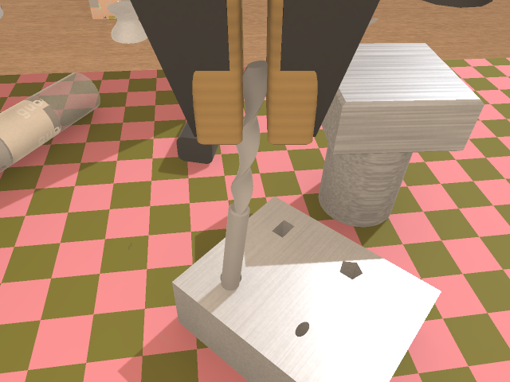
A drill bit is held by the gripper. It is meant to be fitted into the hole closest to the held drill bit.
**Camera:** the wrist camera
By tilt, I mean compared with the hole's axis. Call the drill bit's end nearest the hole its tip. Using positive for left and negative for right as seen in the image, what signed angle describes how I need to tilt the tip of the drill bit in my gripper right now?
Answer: -5°

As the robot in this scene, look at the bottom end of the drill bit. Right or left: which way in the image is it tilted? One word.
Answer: left

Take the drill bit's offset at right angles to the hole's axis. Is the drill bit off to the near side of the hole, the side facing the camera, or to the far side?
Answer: near

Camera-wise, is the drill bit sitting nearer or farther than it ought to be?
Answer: nearer

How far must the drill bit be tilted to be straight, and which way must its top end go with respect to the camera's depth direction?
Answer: 3 degrees, top end toward the camera

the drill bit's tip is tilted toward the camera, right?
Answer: yes
